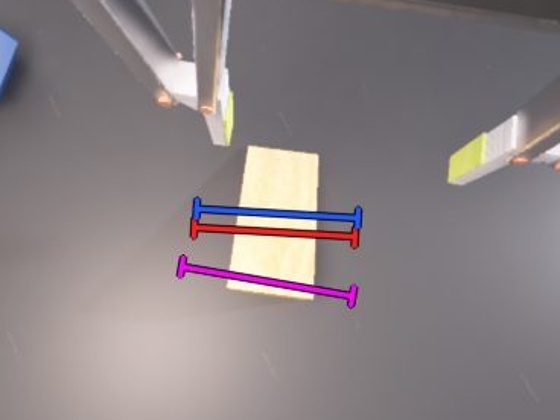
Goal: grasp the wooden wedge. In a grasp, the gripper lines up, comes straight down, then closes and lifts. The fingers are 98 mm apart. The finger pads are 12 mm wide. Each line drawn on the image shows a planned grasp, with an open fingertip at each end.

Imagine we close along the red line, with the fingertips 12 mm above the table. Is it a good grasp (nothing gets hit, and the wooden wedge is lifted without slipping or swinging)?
Yes.
